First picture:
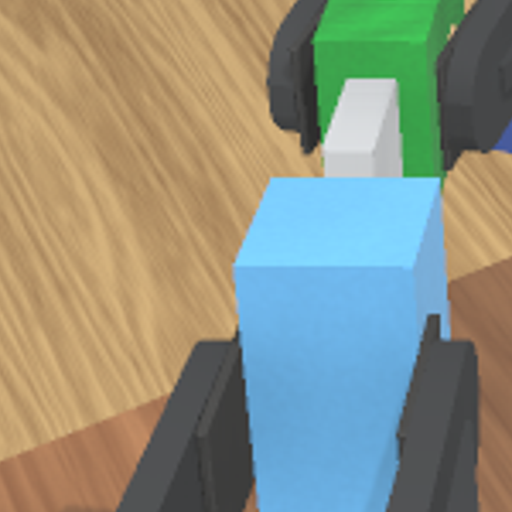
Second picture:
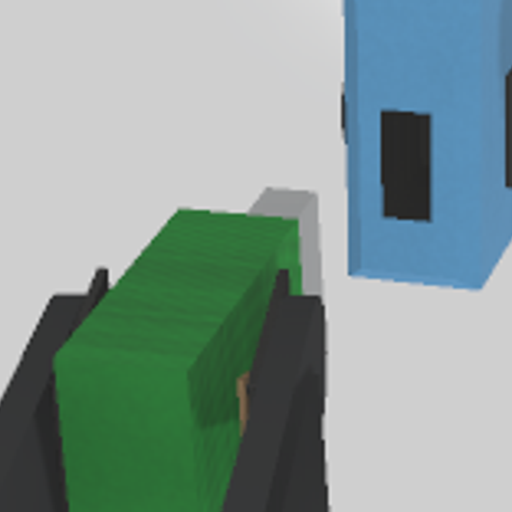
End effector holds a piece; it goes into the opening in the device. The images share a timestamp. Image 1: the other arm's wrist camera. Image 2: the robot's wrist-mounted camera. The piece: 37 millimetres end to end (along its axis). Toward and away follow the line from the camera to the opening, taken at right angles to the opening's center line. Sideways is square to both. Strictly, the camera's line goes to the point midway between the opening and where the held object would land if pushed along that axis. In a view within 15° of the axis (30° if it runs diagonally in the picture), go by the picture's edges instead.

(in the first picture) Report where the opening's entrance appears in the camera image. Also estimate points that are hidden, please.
(370, 308)

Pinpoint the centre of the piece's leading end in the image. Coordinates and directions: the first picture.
(351, 201)

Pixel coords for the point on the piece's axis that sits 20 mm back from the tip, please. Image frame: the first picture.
(387, 91)

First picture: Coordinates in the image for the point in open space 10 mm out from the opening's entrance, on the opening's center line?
(389, 247)

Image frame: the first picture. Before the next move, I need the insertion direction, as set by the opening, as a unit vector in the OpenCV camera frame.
[-0.01, 0.40, -0.92]

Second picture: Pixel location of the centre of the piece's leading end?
(296, 242)

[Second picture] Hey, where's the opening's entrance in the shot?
(406, 166)

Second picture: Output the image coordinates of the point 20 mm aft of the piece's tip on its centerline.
(213, 358)

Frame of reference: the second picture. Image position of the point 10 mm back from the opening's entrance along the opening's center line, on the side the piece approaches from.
(373, 209)

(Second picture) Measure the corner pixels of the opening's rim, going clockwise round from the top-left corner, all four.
(380, 109), (430, 113), (431, 222), (382, 217)

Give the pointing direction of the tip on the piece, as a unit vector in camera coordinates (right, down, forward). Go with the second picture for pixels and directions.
[0.20, -0.33, 0.92]

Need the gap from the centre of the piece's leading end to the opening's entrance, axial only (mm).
18

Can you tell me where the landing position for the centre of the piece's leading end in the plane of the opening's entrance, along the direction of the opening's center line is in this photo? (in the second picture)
(360, 164)

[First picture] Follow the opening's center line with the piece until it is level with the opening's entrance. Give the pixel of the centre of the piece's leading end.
(314, 304)

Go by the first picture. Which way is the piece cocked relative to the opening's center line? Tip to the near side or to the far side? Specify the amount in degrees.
3 degrees to the far side

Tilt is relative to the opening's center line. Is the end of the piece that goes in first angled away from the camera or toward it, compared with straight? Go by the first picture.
away

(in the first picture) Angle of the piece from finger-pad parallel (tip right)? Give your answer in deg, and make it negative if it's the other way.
11

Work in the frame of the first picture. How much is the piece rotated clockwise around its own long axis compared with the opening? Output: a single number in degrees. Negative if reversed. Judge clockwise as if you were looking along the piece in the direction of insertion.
-1

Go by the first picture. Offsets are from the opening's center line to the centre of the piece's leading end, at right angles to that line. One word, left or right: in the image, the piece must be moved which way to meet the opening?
right

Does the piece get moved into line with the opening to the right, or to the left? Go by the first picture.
right

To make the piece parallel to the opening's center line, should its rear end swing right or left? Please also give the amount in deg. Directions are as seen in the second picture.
0 degrees
